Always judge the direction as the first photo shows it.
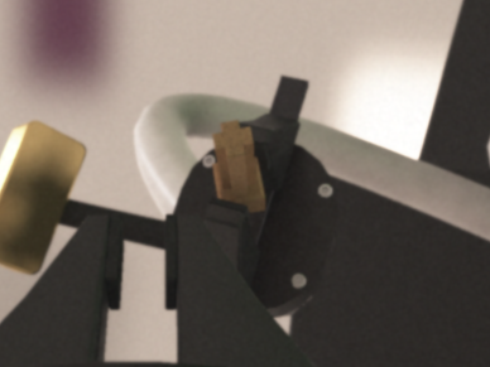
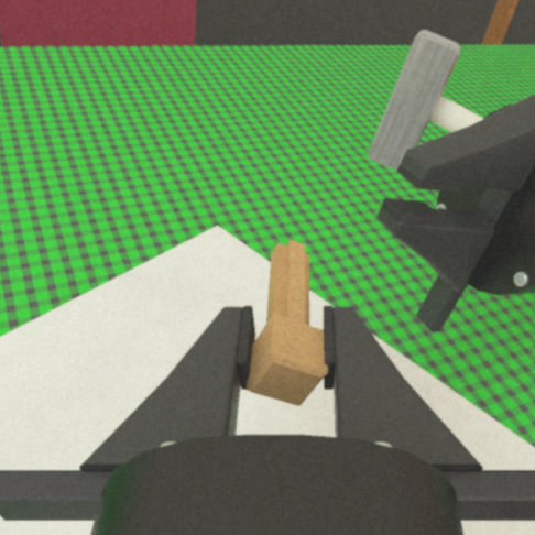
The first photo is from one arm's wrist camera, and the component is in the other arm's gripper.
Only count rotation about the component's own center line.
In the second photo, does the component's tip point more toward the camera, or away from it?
Away

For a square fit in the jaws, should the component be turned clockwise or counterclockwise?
Clockwise
